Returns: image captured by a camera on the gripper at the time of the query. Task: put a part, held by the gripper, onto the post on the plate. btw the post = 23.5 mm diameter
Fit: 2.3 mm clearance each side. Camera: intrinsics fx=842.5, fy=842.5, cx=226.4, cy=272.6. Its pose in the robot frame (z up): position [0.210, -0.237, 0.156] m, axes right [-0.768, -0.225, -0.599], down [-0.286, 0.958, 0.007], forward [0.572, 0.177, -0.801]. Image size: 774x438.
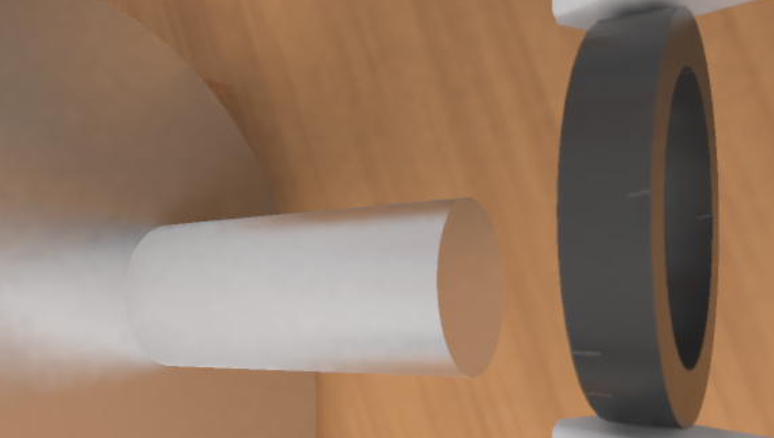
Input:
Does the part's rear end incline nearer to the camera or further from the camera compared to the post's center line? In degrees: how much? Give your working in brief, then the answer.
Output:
If it were straight, the part would be seen about 78° from end-on
It's seen about 78° from end-on
Its rear end leans 78 - 78 = 0°
Answer: 0 deg
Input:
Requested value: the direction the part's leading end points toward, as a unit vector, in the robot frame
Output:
[0.96, 0.29, 0.00]
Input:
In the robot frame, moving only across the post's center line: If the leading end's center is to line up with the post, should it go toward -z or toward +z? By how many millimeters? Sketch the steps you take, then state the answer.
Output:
Move toward the bottom of the picture ≈ 6.5 mm, along [-0.32, 0.95, -0.02]
Move further from the camera ≈ 18.2 mm, along [0.01, -0.02, -1.00]
z: 6.5 × -0.02 + 18.2 × -1.0 = -18.3 mm
Answer: -z, 18.3 mm
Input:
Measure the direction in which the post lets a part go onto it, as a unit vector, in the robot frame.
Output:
[0.95, 0.32, 0.00]
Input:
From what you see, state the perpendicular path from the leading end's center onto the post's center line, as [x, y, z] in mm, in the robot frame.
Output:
[-2.0, 5.8, -18.3]
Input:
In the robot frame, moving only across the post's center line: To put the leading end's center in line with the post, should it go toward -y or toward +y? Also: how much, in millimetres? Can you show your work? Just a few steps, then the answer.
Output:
Move toward the bottom of the picture ≈ 6.5 mm, along [-0.32, 0.95, -0.02]
Move further from the camera ≈ 18.2 mm, along [0.01, -0.02, -1.00]
y: 6.5 × 0.95 + 18.2 × -0.02 = 5.8 mm
Answer: +y, 5.8 mm
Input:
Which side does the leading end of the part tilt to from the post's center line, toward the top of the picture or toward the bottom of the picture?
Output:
up
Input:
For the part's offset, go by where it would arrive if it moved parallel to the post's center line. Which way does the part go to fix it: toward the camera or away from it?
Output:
Away from the camera, 18.2 mm.
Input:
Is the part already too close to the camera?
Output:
Yes
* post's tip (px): [472, 286]
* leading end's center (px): [612, 222]
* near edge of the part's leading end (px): [555, 217]
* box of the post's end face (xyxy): [436, 197, 503, 377]
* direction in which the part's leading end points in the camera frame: [-0.80, 0.00, 0.60]
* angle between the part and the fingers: 26 deg
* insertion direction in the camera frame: [-0.80, 0.04, 0.60]
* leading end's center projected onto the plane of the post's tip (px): [411, 235]
